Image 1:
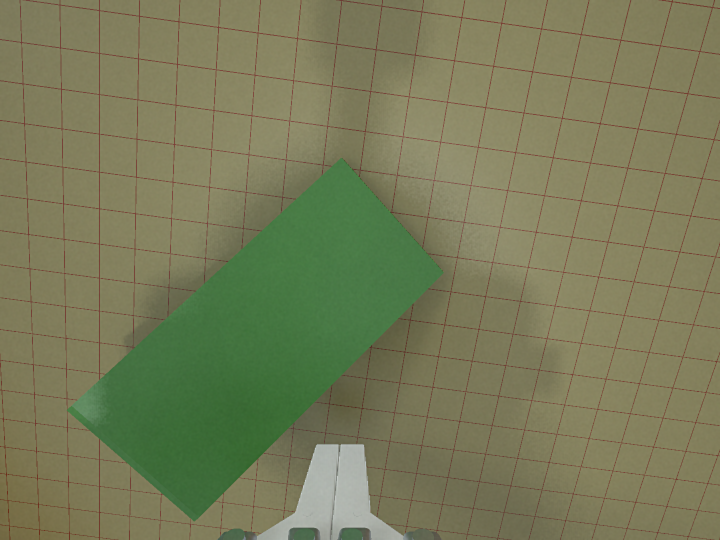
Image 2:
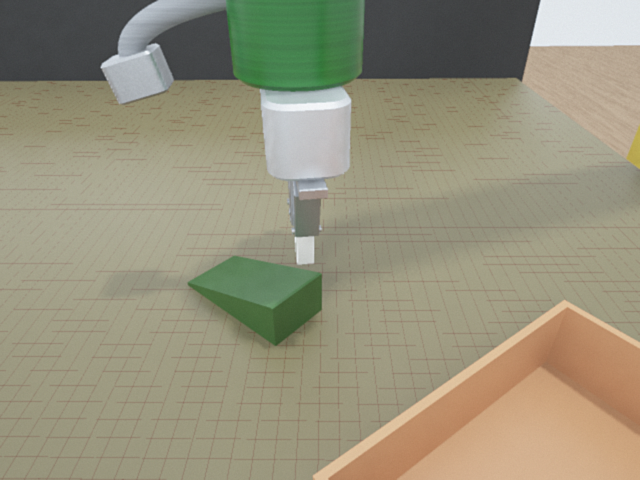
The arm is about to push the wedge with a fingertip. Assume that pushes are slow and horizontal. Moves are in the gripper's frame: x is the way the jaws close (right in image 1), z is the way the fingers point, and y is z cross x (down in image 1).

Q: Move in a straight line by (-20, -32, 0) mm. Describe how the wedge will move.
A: It slides, and turns counterclockwise by about 15° (seen from above).
